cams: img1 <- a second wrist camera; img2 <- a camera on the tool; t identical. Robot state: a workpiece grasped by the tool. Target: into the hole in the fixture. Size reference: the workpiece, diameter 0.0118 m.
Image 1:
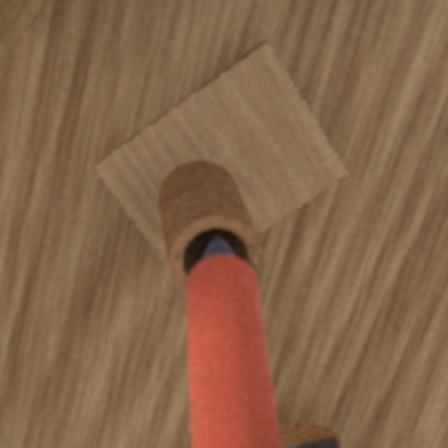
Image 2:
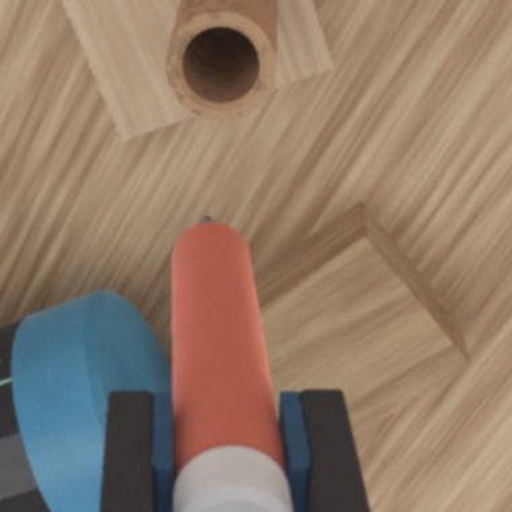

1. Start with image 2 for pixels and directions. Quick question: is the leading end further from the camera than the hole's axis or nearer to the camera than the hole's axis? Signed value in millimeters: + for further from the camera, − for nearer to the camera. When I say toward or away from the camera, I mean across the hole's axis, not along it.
16
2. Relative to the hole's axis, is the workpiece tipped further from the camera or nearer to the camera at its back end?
Nearer
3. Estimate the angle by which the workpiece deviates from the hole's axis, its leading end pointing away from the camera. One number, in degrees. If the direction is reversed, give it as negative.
7
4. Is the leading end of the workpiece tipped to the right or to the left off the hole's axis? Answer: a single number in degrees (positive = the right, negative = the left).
-4
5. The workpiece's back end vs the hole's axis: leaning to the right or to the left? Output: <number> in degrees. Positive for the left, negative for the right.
-4
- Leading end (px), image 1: (216, 237)
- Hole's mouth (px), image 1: (216, 262)
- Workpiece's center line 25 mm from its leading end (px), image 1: (223, 304)
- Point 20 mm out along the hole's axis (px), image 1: (226, 296)
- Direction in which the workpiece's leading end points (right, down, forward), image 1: [-0.04, -0.60, 0.80]
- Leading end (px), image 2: (207, 219)
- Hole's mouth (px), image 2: (220, 67)
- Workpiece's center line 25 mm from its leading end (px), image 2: (212, 273)
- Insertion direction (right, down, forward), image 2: [0.06, -0.54, 0.84]
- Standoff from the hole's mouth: 31 mm
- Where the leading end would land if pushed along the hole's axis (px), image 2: (216, 150)
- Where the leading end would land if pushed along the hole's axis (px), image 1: (202, 189)
